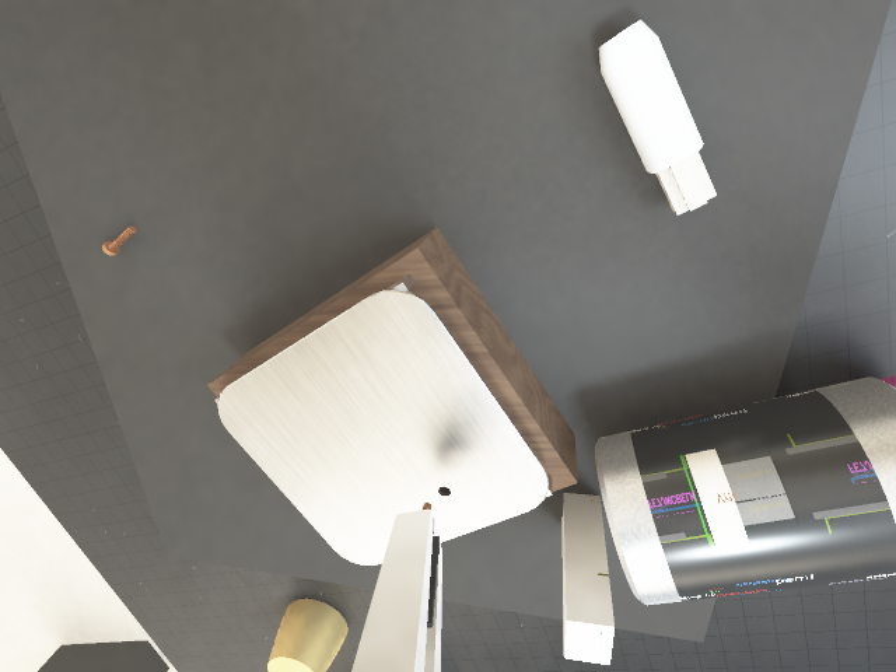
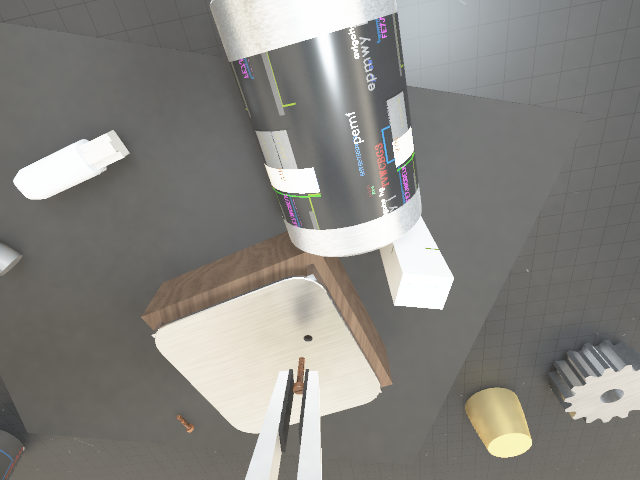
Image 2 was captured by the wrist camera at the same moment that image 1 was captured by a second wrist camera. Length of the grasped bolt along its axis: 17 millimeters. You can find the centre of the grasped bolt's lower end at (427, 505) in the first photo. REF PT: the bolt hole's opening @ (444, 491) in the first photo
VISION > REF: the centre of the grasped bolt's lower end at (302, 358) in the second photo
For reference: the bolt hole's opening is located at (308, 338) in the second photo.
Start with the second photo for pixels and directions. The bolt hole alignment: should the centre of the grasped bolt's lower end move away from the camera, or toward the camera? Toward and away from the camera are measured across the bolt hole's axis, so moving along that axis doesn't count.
Toward

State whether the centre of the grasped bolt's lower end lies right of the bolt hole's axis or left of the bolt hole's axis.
Left
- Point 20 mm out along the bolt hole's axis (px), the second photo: (306, 372)
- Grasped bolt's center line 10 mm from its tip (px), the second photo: (300, 376)
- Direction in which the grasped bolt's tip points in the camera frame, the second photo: [0.03, -0.51, 0.86]
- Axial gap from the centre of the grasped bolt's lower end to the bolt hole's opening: 9.8 mm
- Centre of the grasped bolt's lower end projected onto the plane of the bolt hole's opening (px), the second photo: (303, 343)
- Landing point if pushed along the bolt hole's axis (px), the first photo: (434, 485)

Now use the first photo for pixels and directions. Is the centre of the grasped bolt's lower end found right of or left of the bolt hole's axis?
Left

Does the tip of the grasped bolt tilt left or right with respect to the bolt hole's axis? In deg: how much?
Can't tell exactly from this view: probably between 37° left and 14° right. A closer look or another angle would help.
